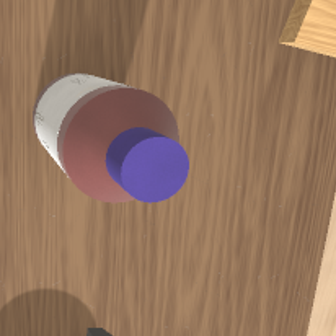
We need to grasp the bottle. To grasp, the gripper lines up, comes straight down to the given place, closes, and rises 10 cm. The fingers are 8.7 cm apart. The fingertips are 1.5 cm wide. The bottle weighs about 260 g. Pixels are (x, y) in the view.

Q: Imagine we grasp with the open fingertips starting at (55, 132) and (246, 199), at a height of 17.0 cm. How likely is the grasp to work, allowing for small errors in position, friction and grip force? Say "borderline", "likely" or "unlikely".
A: borderline
